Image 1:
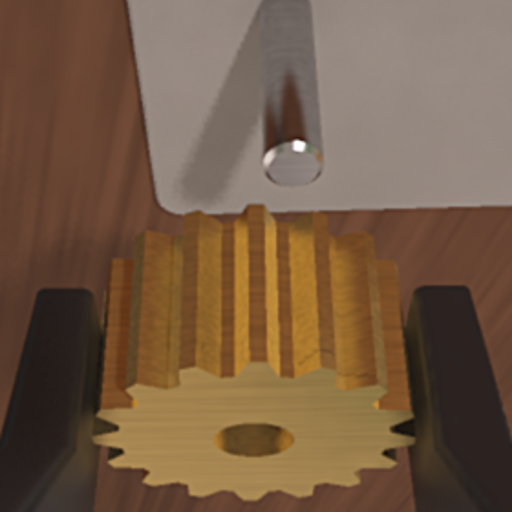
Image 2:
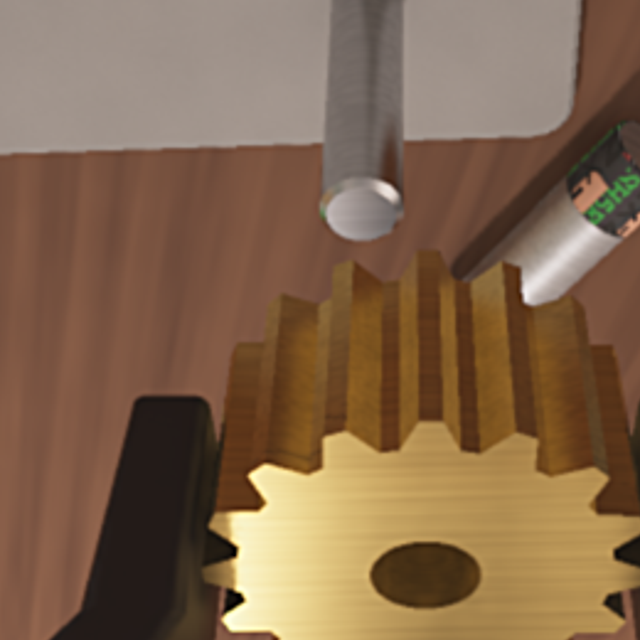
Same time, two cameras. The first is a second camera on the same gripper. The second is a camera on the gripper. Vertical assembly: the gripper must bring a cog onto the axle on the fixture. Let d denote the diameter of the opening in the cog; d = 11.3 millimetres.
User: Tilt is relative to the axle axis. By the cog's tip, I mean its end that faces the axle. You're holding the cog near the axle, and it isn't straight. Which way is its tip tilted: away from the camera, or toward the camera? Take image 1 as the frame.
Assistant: toward
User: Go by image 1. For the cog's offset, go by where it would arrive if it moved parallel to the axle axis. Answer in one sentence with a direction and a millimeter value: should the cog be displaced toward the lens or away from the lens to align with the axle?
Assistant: It should be displaced 2.1 mm away from the lens.
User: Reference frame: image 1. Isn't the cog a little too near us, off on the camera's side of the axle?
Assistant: Yes
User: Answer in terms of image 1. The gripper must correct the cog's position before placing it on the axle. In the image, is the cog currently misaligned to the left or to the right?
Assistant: To the left
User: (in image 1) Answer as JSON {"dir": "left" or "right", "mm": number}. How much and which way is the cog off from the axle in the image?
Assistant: {"dir": "left", "mm": 7.4}
